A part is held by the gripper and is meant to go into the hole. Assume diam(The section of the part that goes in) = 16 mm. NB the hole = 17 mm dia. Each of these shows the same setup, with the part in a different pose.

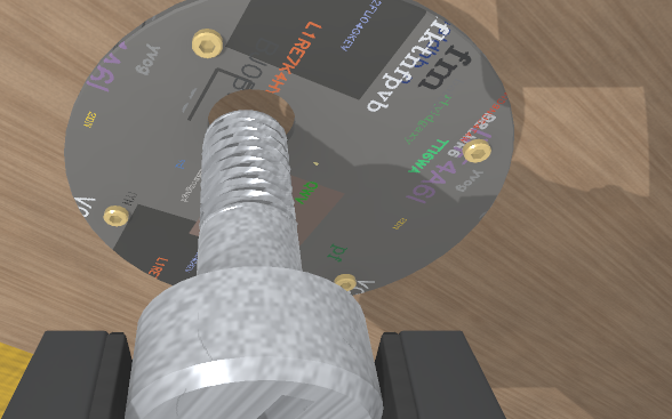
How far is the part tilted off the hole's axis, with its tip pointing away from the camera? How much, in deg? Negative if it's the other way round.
0

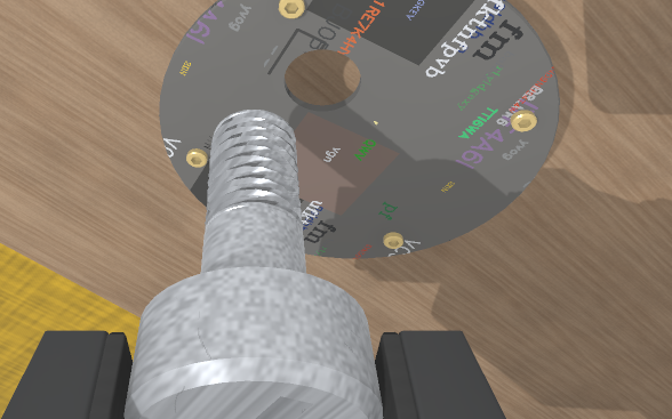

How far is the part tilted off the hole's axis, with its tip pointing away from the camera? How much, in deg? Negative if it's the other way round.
-1

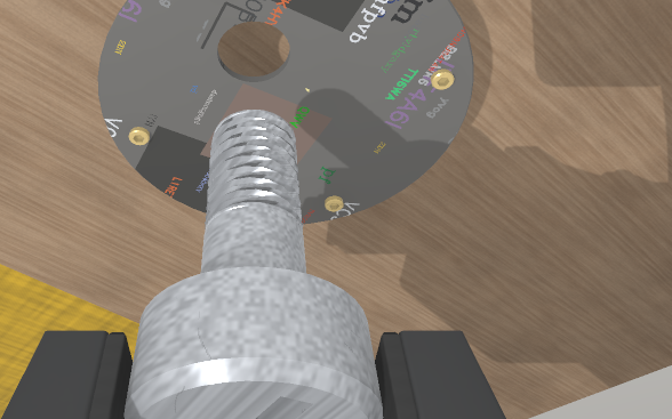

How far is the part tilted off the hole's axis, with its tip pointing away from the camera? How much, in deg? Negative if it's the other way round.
0
